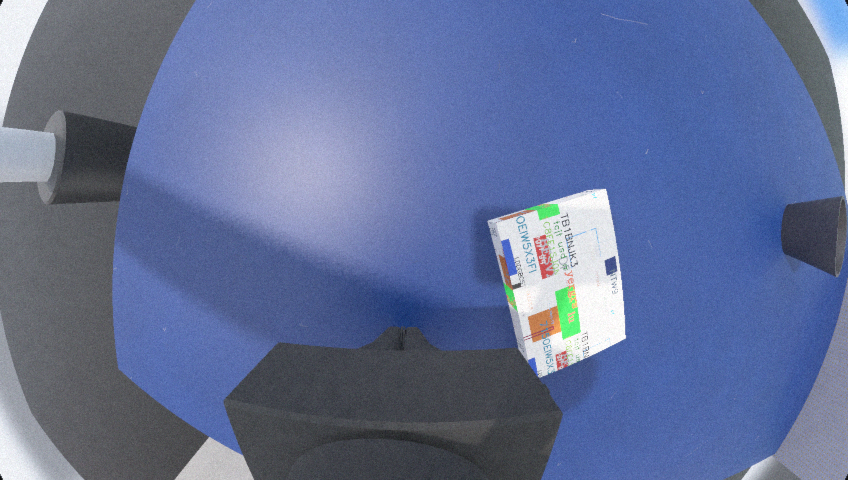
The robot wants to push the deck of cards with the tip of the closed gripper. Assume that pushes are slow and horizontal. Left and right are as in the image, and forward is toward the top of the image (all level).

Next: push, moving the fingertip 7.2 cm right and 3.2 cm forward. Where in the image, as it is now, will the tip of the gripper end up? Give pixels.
(546, 272)

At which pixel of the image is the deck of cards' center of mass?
(565, 285)

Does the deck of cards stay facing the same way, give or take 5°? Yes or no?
No
